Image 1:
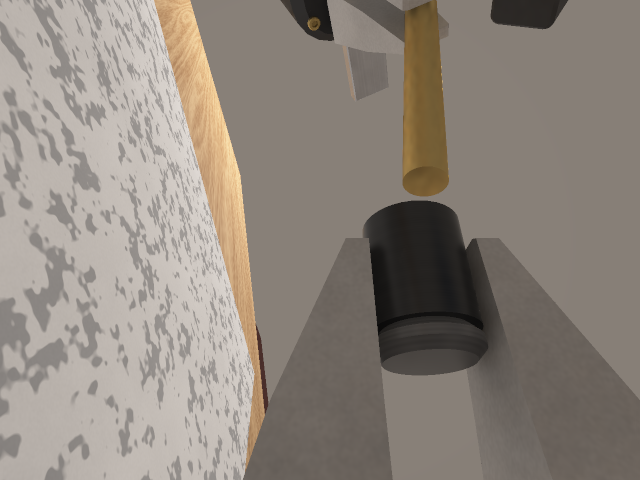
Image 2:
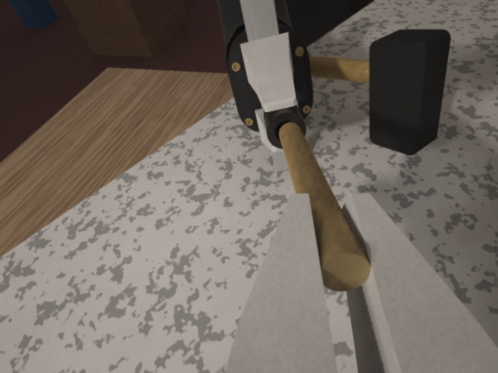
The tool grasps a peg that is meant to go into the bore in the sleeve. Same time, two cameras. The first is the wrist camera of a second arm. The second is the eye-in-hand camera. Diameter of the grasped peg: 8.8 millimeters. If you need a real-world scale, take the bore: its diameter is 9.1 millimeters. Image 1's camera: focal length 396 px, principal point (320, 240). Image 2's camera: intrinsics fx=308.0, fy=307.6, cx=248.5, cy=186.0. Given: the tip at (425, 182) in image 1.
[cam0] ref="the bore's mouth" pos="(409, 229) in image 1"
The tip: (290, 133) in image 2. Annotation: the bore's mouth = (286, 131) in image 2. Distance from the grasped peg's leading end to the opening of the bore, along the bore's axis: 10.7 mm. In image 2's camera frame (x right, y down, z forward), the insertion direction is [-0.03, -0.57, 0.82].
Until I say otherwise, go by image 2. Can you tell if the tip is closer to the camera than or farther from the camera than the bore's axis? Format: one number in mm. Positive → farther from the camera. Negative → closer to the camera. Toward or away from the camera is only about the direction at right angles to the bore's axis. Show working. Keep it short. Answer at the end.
Image 2: tip at (290, 133), bore at (286, 131)
Image 1: tip at (425, 182), bore at (409, 229)
Let g be the gap along the axis, d the offset away from image 2's camera, and s the offset to the right in image 2
s ≈ 1.2 mm
In image 2 it looks 1.0 mm out along the axis: 0.44 g + 0.9 d - 0.01 s = 1.0
In image 1 it looks 8.7 mm out along the axis: 0.84 g + 0.21 d + 0.51 s = 8.7
Solving: g = 10.6 mm, d = -4.1 mm
Answer: -4.1

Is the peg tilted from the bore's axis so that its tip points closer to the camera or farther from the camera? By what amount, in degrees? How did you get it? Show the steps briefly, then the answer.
If it were straight, the peg would be seen about 27° from end-on
It's seen about 20° from end-on
Its rear end leans 27 - 20 = 7° closer to the camera, so its tip points farther from the camera
Answer: 7° farther

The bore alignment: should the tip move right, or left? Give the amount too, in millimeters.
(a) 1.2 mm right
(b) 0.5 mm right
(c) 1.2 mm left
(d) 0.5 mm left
c
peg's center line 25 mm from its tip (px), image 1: (423, 99)
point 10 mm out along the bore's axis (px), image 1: (403, 187)
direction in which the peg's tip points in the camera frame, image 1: [-0.12, 0.84, -0.53]
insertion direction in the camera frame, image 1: [0.00, 0.84, -0.54]
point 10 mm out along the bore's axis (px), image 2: (289, 142)
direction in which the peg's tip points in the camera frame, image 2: [-0.01, -0.47, 0.88]
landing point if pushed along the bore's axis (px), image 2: (286, 122)
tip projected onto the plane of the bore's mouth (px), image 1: (433, 227)
